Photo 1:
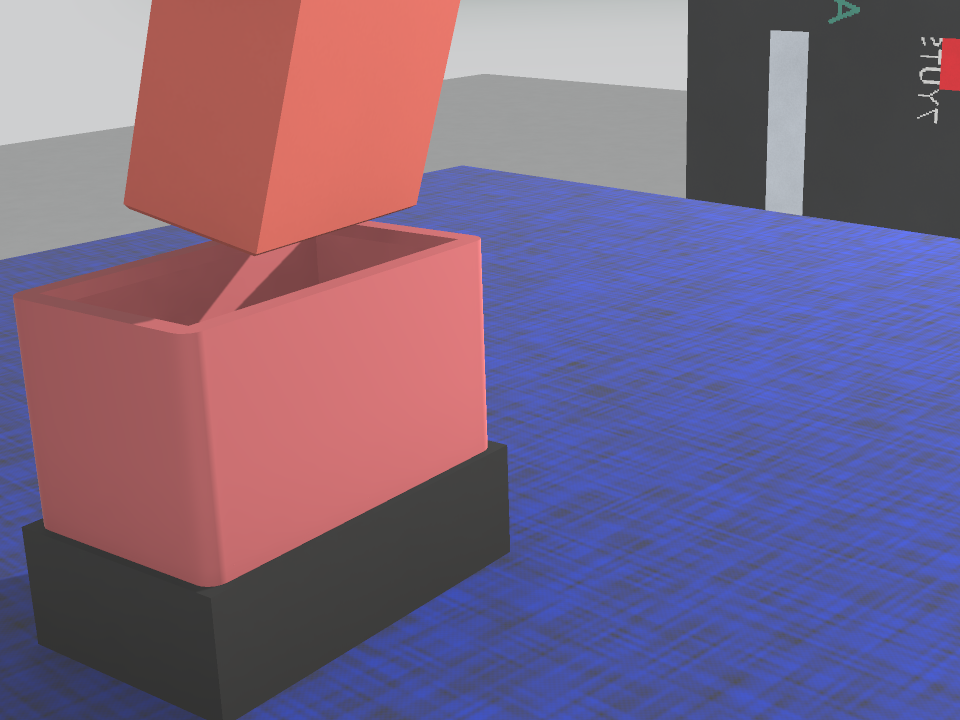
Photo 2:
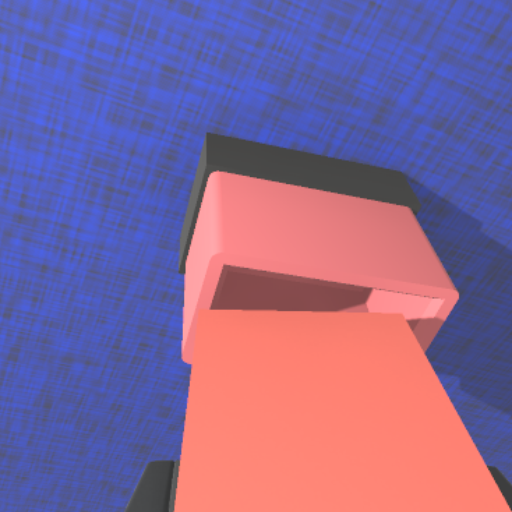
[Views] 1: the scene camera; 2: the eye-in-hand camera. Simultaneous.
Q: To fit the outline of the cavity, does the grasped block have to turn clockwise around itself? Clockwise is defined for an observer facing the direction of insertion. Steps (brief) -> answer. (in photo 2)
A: Across its leading end, its midline runs from (201, 349) to (393, 352)
Matched to the cavity, that would run from (203, 331) to (389, 370)
So it's rolled about 12° counterclockwise
Answer: yes
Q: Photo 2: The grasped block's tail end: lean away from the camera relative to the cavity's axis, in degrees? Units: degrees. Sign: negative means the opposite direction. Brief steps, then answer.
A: Leading end at (297, 351)
30 mm back along its center line: (313, 435)
If it were straight, that would be at (318, 460)
The difference has a component of 20.5 px towards the camera
At about 2.66 px/mm, that's 20.5 / 2.66 = 7.7 mm
Its tail end leans asin(7.7 / 30) = 15° that way, so its leading end points away from the camera
Answer: -15
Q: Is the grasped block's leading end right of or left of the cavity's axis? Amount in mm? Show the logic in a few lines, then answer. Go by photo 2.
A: Leading end at (297, 351), cavity at (317, 327)
Gap along the axis ≈ 8.2 mm
Pushed straight in, it lands at (293, 327)
Its miss has a component of 23.6 px left
Scale that way ≈ 3.58 px/mm
Offset = 23.6 / 3.58 = 6.6 mm
Answer: 6.6 mm left
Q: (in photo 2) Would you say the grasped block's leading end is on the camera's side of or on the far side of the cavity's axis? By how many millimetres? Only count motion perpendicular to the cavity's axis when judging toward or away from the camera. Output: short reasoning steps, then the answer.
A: Photo 2: leading end at (297, 351), cavity at (317, 327)
Photo 1: leading end at (280, 208), cavity at (260, 264)
Let g be the gap along the axis, d the offset away from photo 2's camera, and s the offset to the right in photo 2
s ≈ -6.6 mm
In photo 2 it looks 4.7 mm out along the axis: 0.75 g + 0.66 d + 0.02 s = 4.7
In photo 1 it looks 4.2 mm across the axis (right is positive): -0.94 d - 0.35 s = 4.2
Solving: g = 8.2 mm, d = -2.0 mm
Answer: 2.0 mm to the camera's side
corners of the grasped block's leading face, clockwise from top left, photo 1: (129, 208), (301, 169), (410, 207), (254, 256)
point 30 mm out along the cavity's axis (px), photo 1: (245, 83)
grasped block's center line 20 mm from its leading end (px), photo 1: (301, 92)
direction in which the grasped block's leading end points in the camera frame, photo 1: [-0.22, 0.91, 0.35]
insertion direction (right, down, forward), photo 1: [0.03, 0.95, 0.31]
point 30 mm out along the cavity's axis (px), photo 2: (340, 425)
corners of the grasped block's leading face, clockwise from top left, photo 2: (201, 310), (398, 314), (388, 389), (200, 386)
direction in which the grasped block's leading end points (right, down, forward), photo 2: [-0.01, -0.29, 0.96]
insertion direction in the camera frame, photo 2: [-0.06, -0.53, 0.85]
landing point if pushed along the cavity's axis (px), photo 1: (284, 255)
